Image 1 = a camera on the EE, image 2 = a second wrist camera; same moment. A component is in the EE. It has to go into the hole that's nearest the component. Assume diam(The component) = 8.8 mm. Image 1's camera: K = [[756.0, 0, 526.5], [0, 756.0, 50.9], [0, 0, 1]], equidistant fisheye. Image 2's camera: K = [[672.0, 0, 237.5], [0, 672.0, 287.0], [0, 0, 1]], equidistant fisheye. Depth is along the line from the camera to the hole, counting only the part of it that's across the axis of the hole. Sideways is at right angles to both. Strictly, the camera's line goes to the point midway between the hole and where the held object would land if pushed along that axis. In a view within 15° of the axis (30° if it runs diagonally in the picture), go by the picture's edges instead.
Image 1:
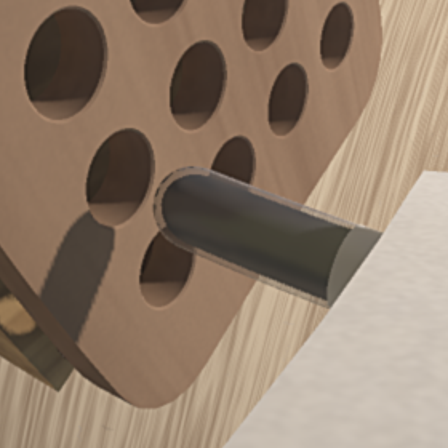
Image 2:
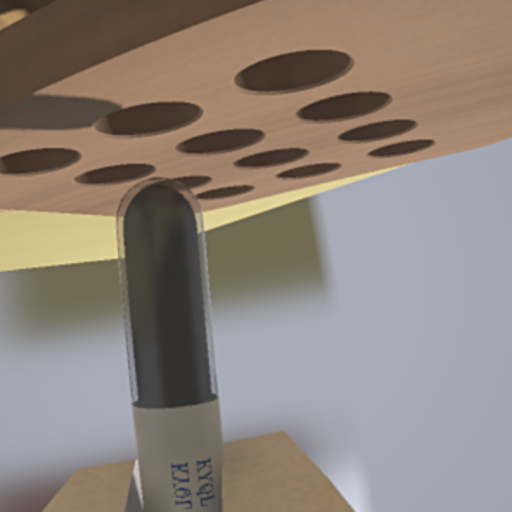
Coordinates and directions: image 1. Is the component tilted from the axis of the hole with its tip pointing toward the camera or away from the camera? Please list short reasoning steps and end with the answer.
Tip at (162, 194)
20 mm back along its center line: (325, 260)
If it were straight, that would be at (323, 247)
The difference has a component of 6.5 px away from the camera
At about 4.26 px/mm, that's 6.5 / 4.26 = 1.5 mm
Its back end leans asin(1.5 / 20) = 4° that way, so its tip points toward the camera
Answer: Toward
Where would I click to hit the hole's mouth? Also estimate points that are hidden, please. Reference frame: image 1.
(121, 179)
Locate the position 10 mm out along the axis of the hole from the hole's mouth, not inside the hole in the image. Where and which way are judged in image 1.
(190, 204)
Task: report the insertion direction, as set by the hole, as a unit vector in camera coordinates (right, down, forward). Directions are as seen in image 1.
[-0.96, -0.17, 0.22]
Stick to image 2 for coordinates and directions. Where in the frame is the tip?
(156, 178)
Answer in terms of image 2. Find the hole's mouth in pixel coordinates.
(147, 121)
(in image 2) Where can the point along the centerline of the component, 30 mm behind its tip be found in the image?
(182, 473)
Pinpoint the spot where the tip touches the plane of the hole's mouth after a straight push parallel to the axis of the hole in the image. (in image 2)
(147, 121)
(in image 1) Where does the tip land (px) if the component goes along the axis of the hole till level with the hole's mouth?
(121, 179)
